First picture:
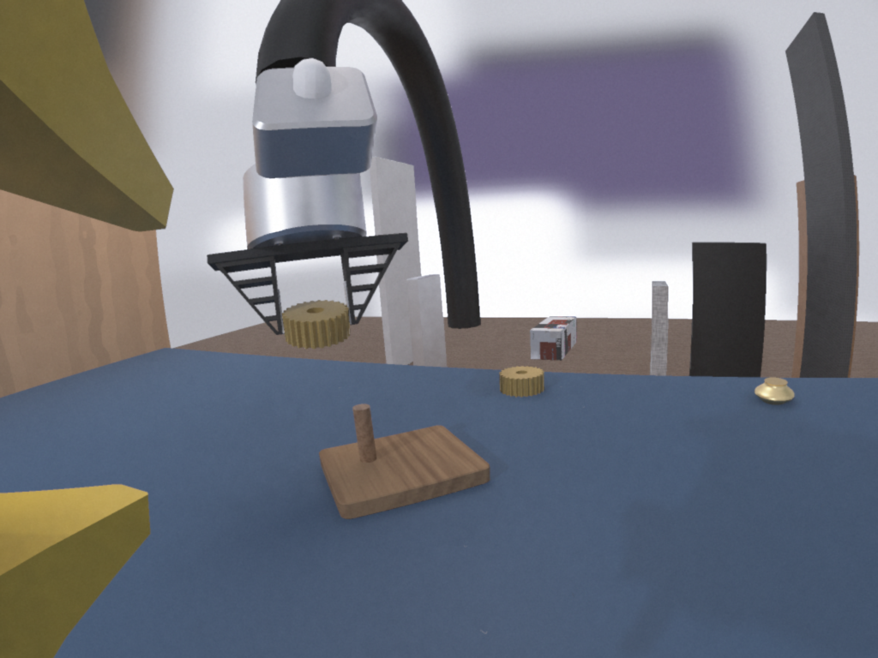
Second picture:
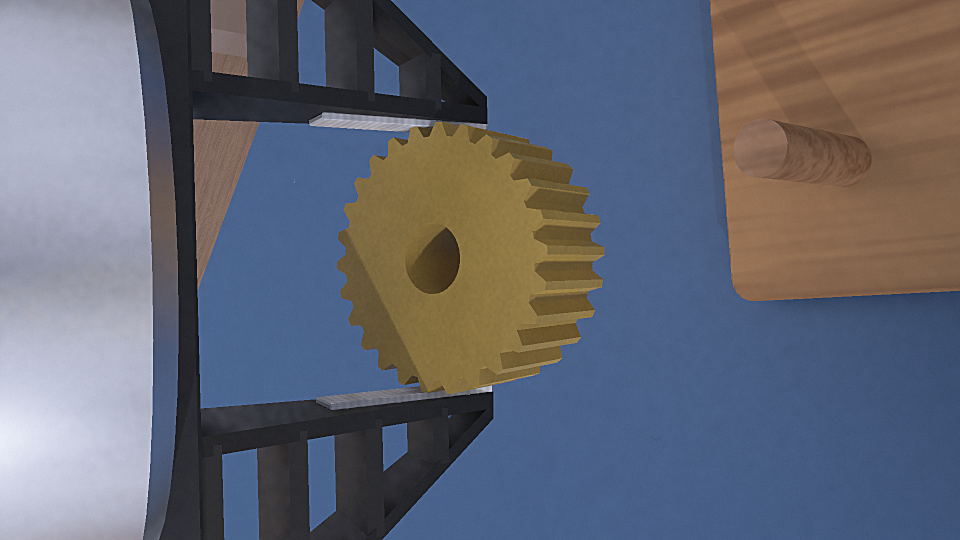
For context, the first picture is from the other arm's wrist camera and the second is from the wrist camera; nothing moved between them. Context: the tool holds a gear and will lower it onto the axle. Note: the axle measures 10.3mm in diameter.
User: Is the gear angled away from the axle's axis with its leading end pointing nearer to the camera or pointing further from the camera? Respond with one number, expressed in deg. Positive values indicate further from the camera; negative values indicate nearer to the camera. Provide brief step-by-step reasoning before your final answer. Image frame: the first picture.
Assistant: If it were straight, the gear would be seen about 80° from end-on
It's seen about 68° from end-on
Its tail end leans 80 - 68 = 12° nearer to the camera, so its leading end points further from the camera
Answer: +12

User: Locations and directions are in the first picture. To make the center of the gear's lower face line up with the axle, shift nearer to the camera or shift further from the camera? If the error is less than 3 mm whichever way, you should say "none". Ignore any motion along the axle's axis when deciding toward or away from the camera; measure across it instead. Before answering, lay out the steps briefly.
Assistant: The first picture: leading end at (317, 335), axle at (361, 407)
The second picture: leading end at (495, 258), axle at (759, 148)
Let g be the gap along the axis, d the offset away from the first picture's camera, and s the offset to the right in the first picture
s ≈ -20.4 mm
In the first picture it looks 46.0 mm out along the axis: 0.94 g + 0.33 d + 0.01 s = 46.0
In the second picture it looks 36.9 mm out along the axis: 0.5 g + 0.86 d + 0.15 s = 36.9
Solving: g = 41.3 mm, d = 22.5 mm
Answer: Nearer
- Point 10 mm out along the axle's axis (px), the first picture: (359, 390)
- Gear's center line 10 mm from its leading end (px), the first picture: (316, 320)
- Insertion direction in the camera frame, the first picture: [0.07, 0.98, 0.19]
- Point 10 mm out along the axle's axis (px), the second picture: (728, 143)
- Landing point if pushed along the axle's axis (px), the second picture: (646, 256)
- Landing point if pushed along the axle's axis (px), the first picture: (326, 399)
